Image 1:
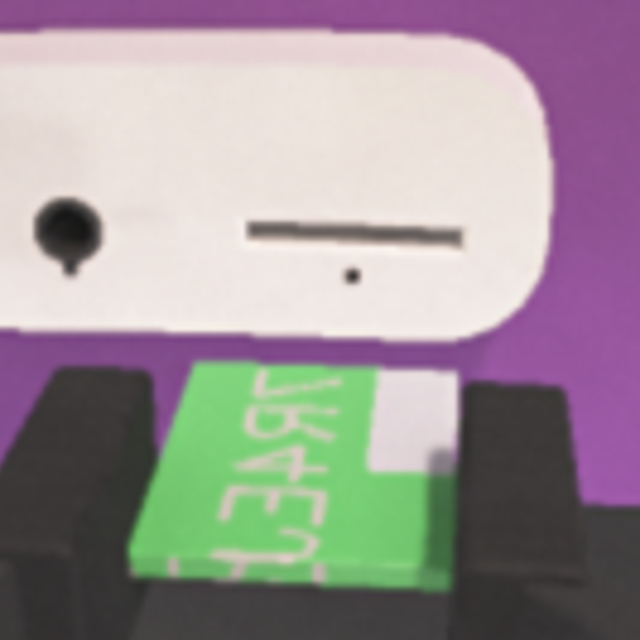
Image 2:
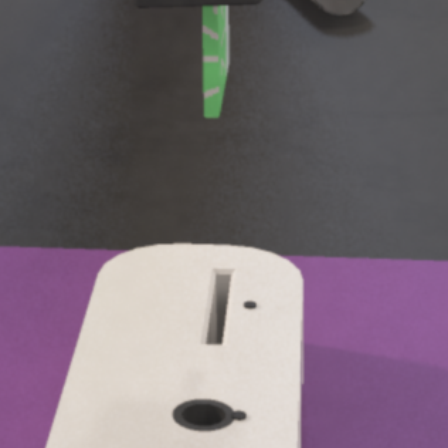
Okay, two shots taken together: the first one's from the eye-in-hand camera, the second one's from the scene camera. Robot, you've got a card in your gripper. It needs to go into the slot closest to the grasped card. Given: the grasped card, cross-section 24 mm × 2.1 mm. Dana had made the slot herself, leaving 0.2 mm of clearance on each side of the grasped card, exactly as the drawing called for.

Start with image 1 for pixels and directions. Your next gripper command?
It's lined up and straight, so slide it straight in.
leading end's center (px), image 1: x=325, y=376
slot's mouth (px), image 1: x=353, y=236
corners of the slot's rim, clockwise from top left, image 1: x=245, y=223, x=462, y=231, x=461, y=251, x=245, y=243
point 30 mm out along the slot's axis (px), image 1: x=330, y=351
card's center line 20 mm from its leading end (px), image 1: x=304, y=487
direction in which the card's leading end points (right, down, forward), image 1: [0.03, -0.60, 0.80]
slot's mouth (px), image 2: x=218, y=304
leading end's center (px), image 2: x=217, y=89
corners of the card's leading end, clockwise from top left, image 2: x=215, y=63, x=229, y=63, x=219, y=117, x=204, y=117
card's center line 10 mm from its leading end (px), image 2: x=216, y=24
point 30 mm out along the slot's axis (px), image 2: x=216, y=121
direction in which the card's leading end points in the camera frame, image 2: [0.05, 0.95, 0.30]
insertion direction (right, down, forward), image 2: [0.05, 0.95, 0.30]
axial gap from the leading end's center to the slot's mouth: 35.0 mm
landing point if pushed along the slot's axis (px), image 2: x=220, y=304
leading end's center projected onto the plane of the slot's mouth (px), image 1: x=353, y=238

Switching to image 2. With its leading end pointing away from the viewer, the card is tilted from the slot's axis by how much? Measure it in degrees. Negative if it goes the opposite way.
0

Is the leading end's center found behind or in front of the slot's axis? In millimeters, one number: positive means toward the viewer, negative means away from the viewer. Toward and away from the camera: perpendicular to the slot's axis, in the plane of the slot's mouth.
0.0
